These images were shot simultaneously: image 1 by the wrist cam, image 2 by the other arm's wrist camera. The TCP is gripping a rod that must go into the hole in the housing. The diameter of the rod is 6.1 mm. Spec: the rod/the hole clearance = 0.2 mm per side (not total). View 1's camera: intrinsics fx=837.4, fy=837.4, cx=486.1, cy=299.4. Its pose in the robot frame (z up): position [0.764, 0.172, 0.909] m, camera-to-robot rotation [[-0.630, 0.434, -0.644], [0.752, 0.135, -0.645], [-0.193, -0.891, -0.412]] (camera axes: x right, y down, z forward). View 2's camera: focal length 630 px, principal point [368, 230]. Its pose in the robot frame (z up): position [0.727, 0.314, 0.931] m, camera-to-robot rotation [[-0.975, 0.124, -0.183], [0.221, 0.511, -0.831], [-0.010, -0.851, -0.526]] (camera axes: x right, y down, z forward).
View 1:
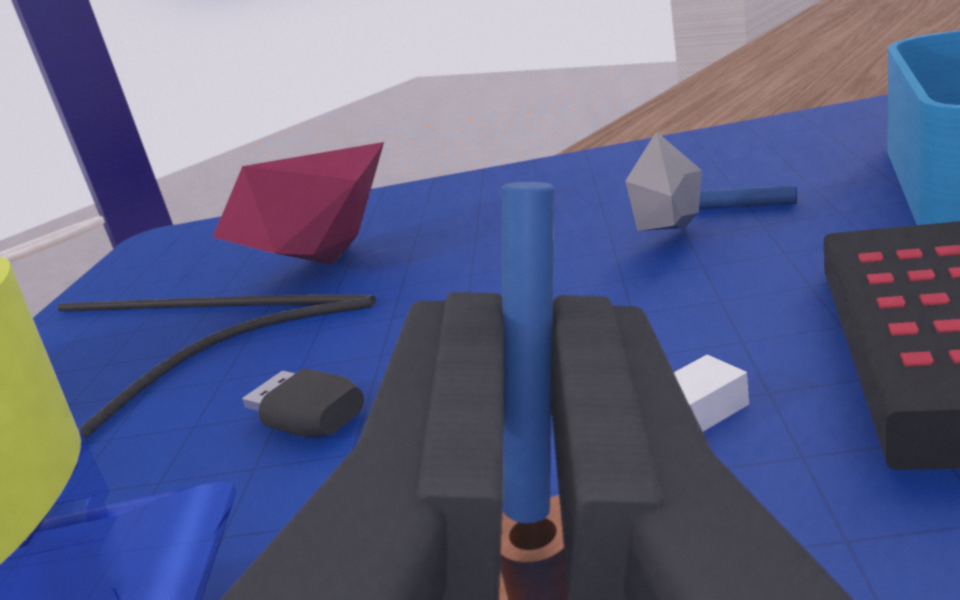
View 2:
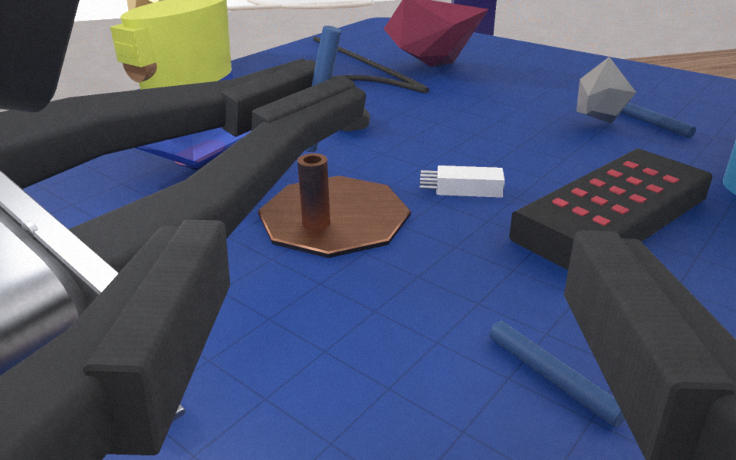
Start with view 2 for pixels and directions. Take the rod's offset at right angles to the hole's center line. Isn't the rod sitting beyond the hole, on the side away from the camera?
No
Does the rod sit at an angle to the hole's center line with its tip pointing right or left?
Left
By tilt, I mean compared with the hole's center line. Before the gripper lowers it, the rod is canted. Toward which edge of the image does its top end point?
Right
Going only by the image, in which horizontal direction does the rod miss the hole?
Leftward
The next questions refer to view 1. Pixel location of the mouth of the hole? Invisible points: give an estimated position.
[532, 533]
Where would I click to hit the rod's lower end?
[526, 511]
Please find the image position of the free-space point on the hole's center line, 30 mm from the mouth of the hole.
[489, 338]
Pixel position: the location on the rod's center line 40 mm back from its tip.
[527, 206]
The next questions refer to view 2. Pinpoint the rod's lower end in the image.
[308, 148]
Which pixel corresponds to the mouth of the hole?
[312, 159]
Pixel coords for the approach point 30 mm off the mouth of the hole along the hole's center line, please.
[307, 77]
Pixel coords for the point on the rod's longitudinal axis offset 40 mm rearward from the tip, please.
[330, 36]
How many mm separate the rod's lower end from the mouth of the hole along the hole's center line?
5.0 mm
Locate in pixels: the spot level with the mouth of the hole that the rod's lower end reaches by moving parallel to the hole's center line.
[309, 161]
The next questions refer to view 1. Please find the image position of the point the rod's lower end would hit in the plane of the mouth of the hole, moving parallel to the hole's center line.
[533, 541]
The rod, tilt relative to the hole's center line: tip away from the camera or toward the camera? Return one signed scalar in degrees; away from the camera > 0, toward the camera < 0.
-8
